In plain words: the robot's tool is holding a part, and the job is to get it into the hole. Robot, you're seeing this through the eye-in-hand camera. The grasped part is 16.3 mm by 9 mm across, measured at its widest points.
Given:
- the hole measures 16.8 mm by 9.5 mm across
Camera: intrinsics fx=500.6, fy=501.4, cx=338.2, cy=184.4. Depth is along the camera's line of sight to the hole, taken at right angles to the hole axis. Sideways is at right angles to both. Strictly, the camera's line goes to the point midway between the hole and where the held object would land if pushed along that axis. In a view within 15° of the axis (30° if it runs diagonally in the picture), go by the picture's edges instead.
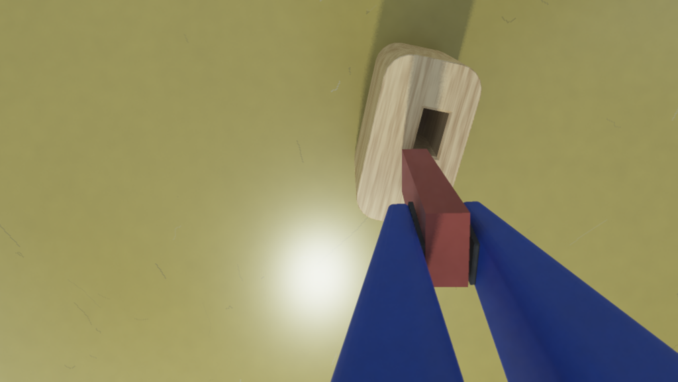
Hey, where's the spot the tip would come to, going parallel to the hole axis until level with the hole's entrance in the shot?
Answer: x=413, y=169

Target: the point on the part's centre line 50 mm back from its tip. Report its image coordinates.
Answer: x=429, y=207

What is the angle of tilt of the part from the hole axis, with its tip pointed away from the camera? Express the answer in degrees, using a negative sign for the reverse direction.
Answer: 8

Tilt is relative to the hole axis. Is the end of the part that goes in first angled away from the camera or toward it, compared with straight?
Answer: away

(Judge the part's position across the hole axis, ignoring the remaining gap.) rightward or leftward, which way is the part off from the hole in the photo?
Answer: leftward

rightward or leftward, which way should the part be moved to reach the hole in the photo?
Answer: rightward

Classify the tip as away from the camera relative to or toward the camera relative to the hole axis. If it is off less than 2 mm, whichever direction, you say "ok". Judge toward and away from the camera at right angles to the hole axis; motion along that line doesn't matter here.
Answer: away

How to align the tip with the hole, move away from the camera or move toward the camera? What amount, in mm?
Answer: toward, 10 mm

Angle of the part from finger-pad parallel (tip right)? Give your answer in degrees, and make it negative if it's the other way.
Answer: 4

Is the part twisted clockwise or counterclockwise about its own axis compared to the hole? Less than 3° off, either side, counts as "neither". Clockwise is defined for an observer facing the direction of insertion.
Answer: counterclockwise

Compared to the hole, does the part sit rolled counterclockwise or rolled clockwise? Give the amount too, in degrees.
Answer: counterclockwise, 14°

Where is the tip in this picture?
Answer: x=414, y=170

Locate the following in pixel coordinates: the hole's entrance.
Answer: x=430, y=133

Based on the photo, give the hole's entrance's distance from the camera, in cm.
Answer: 18.6 cm
